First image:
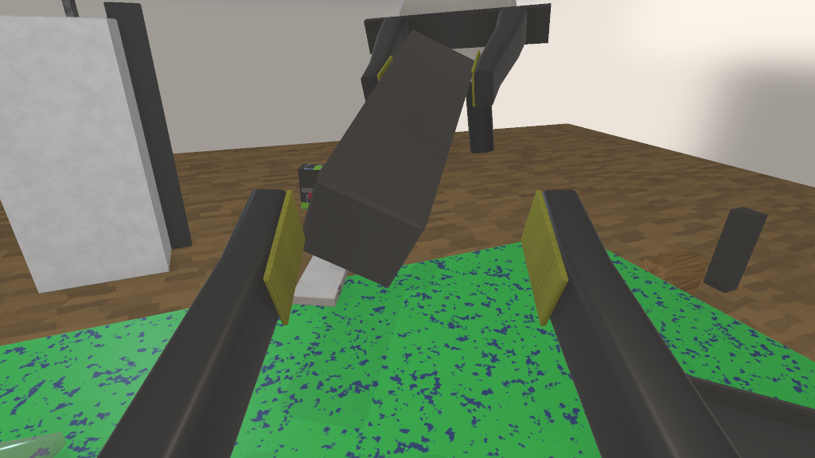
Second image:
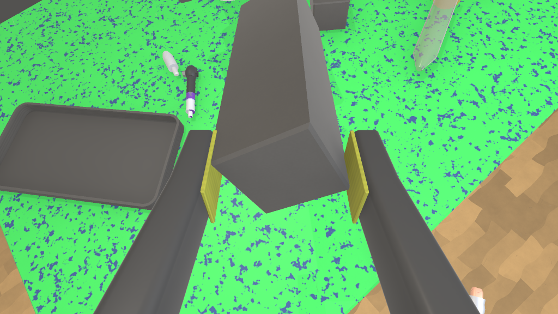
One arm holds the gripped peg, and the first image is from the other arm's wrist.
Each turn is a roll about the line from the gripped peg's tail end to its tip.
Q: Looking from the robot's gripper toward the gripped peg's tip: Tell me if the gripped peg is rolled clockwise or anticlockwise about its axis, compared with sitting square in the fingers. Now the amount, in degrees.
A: anticlockwise, 29°
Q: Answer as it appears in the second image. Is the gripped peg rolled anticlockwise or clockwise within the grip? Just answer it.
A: anticlockwise
